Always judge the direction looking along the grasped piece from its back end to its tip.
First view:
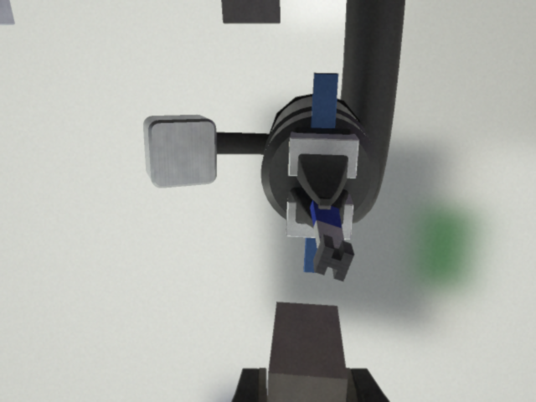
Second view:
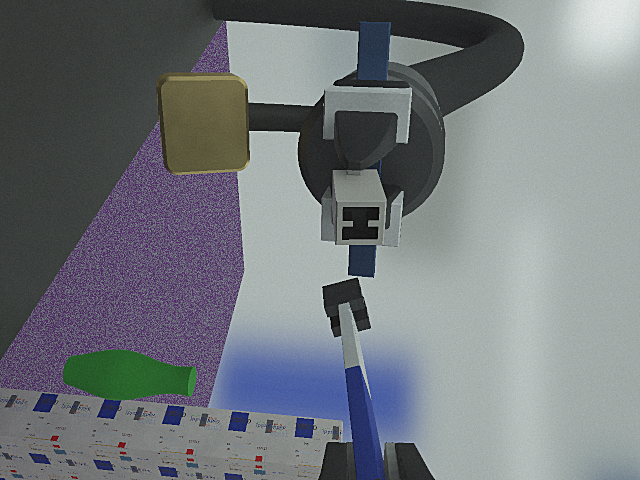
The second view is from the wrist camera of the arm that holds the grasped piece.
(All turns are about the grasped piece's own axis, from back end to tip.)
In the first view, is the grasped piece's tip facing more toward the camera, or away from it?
Toward

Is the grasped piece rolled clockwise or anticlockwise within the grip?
Anticlockwise

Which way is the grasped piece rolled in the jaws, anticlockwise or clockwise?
Anticlockwise
